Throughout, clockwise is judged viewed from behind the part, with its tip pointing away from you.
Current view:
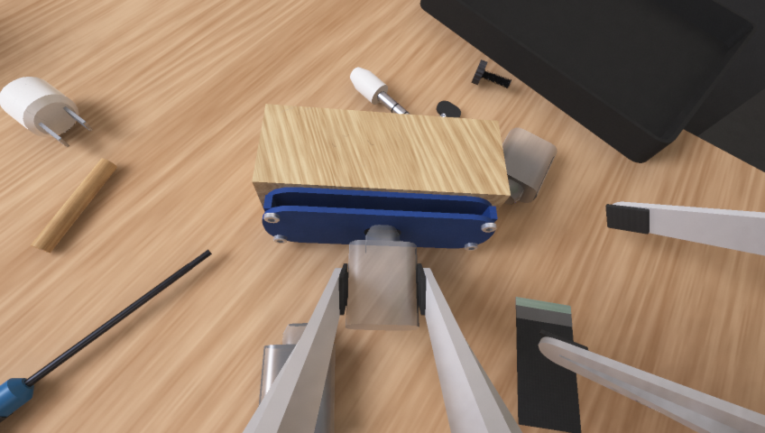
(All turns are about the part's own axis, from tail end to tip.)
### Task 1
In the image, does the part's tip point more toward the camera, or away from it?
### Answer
away
